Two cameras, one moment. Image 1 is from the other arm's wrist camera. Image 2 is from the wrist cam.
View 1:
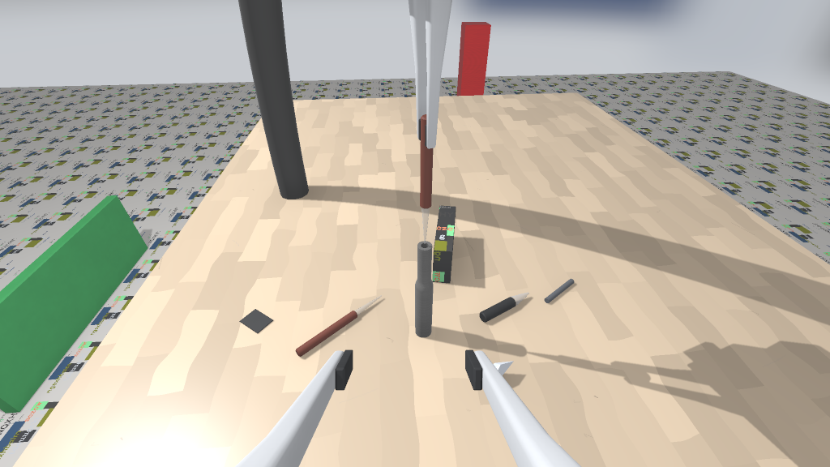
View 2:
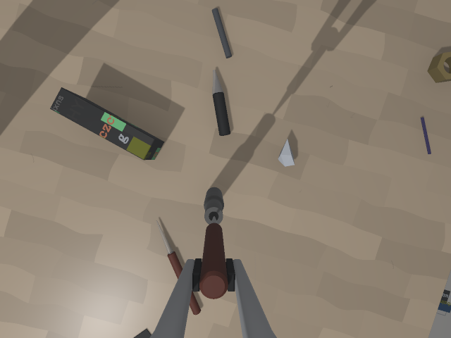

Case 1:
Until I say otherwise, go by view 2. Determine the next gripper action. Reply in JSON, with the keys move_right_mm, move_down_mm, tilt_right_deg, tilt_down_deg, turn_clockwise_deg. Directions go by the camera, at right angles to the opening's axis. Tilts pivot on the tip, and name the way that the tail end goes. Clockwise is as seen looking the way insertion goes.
{"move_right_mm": -0.3, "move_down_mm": 0.0, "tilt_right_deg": 0, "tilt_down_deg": 0, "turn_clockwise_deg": 0}

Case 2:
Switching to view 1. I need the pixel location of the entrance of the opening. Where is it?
(424, 245)

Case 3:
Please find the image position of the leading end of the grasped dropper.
(424, 243)

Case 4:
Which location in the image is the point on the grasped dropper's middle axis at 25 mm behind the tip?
(425, 217)

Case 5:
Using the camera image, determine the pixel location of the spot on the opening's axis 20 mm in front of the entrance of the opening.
(425, 225)

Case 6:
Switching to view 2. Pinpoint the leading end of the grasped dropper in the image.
(214, 217)

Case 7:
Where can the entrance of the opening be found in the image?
(213, 216)

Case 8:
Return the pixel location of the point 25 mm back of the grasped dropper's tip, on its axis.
(214, 226)

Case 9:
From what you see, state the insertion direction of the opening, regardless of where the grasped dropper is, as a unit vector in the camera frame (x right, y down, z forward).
[-0.02, -0.04, 1.00]

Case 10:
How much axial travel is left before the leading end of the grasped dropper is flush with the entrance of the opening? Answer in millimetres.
2 mm

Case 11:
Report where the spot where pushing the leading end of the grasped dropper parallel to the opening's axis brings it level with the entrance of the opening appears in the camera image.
(214, 216)

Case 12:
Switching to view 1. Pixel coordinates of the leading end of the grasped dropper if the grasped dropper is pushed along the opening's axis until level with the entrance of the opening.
(424, 245)
